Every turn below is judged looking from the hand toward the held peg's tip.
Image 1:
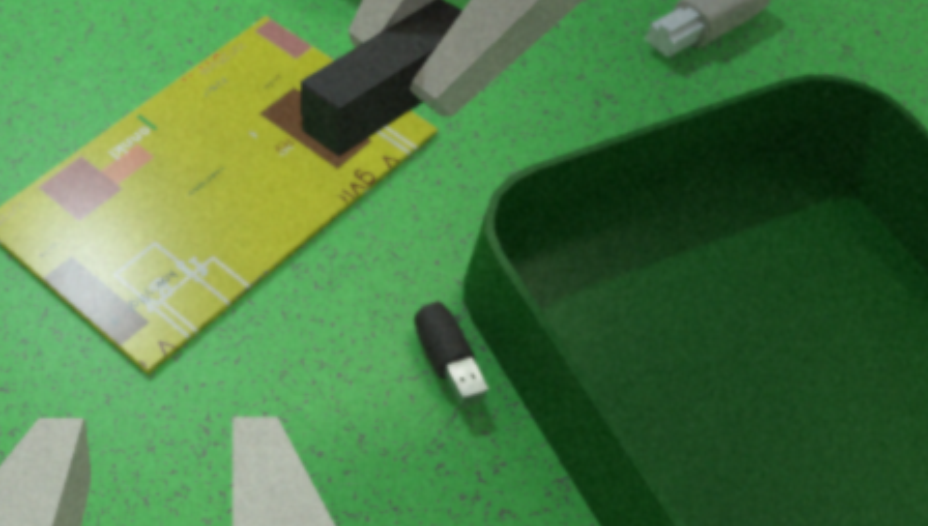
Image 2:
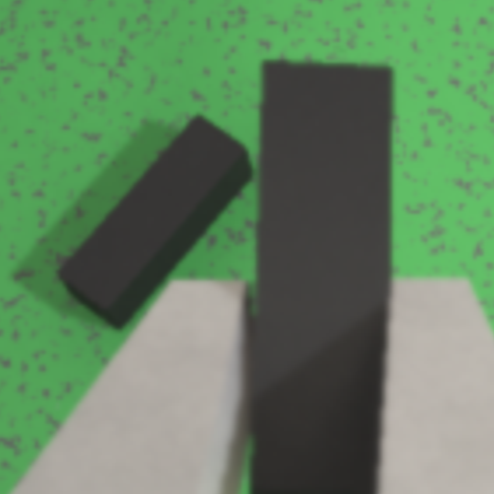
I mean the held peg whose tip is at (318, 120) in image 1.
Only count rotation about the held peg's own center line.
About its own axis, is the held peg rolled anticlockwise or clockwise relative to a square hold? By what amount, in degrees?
6.8° clockwise
